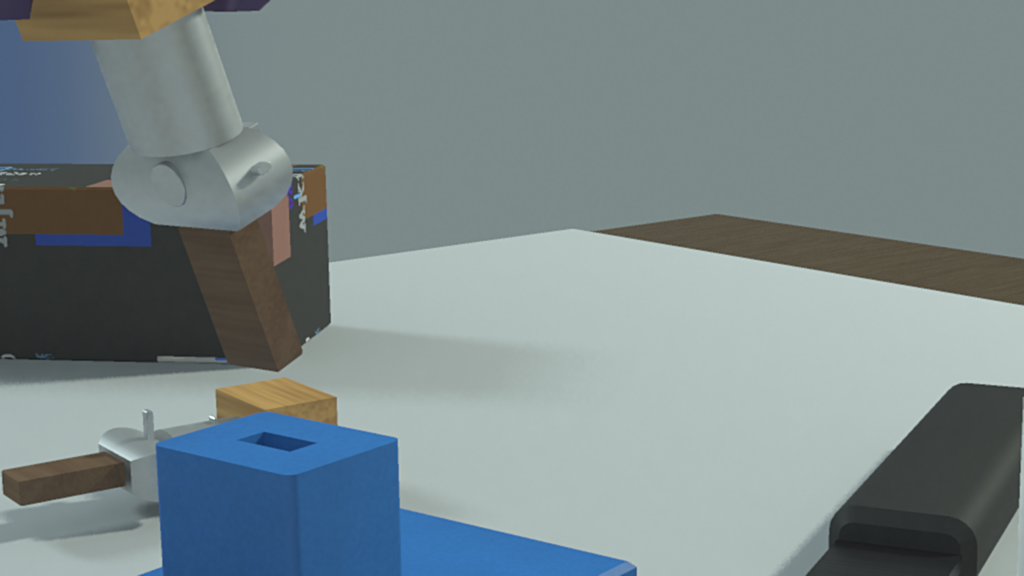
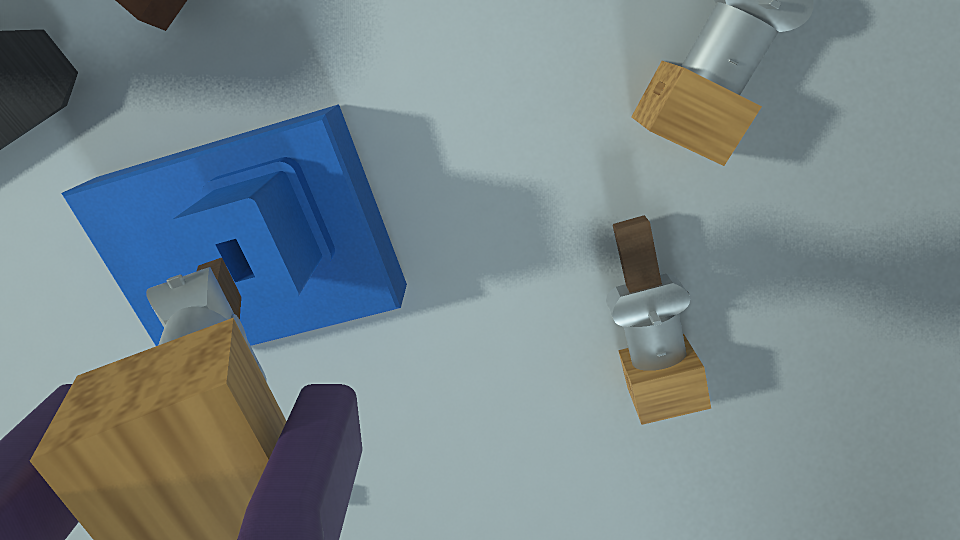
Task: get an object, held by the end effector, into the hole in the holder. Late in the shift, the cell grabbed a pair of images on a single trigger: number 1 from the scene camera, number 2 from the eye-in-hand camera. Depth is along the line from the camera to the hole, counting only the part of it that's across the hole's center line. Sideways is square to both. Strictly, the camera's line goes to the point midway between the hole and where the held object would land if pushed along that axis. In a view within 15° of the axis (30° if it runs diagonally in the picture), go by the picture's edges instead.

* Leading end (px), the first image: (265, 359)
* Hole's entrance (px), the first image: (276, 441)
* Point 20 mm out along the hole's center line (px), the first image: (269, 268)
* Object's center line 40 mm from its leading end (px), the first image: (146, 25)
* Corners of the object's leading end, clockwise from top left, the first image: (230, 364), (254, 347), (302, 354), (278, 372)
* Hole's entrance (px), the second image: (235, 260)
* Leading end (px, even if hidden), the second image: (220, 280)
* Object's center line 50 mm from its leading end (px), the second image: (189, 457)
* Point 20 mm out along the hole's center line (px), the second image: (188, 310)
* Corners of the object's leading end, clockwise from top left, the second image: (199, 265), (221, 257), (240, 295), (219, 303)
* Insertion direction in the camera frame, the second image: [0.00, -0.42, 0.91]
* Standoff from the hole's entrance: 9.8 mm
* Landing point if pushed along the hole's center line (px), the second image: (241, 258)
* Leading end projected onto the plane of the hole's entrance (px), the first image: (269, 444)
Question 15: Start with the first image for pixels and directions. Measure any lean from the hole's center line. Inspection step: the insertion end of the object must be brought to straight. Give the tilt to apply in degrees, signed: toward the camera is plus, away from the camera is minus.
12°
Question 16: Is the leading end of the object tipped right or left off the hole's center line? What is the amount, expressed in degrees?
Right, 15 deg
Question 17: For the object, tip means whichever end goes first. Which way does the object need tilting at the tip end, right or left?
Left
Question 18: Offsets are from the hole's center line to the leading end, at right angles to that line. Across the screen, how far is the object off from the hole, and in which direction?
0.8 mm to the left
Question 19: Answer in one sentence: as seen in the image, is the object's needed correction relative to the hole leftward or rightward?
Its needed correction is rightward.
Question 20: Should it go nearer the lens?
No
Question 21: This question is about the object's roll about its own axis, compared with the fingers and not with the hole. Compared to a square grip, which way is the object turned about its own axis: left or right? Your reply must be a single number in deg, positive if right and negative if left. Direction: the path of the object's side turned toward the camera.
15
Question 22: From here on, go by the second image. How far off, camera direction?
1.2 mm too close to the camera.
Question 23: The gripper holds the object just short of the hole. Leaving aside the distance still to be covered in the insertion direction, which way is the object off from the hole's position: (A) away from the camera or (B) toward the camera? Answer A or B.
B
